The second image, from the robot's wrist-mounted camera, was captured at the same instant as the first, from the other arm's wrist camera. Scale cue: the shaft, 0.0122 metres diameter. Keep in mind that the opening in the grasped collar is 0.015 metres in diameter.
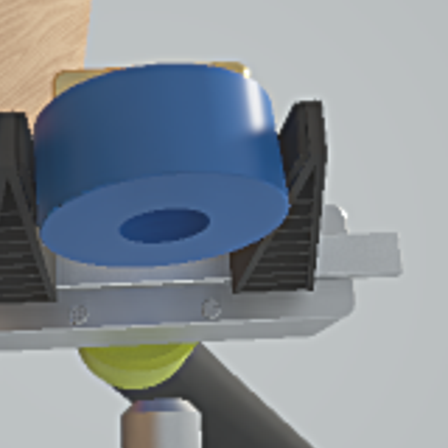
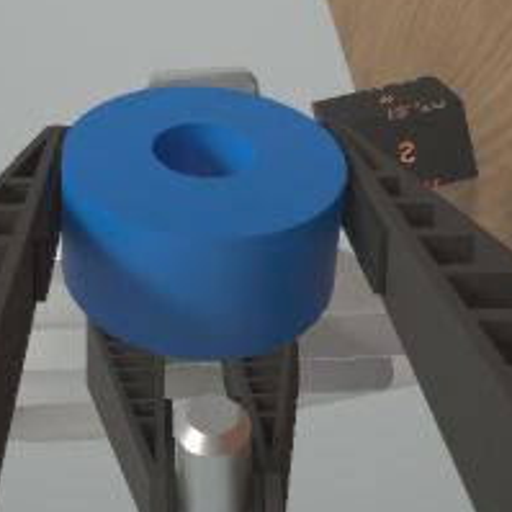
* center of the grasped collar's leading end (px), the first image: [164, 226]
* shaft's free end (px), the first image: [159, 401]
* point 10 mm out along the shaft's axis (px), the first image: [157, 336]
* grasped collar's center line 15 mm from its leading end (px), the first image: [154, 144]
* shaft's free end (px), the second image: [212, 414]
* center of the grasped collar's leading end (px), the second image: [197, 255]
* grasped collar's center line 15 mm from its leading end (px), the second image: [202, 166]
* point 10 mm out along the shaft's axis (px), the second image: [211, 357]
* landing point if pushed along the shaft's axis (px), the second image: [201, 421]
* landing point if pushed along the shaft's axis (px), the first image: [171, 402]
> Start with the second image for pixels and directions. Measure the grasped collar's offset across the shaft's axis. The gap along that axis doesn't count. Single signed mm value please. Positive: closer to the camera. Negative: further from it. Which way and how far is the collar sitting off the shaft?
1.5
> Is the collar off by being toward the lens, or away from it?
Toward the lens, 1.5 mm.
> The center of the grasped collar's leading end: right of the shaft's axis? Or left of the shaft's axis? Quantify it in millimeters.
left, 1.8 mm
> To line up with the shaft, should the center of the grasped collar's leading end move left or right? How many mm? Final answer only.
right, 1.8 mm
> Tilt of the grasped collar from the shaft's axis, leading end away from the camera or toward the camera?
away
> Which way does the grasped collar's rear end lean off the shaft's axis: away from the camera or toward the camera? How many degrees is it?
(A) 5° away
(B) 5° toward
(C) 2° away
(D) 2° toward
B
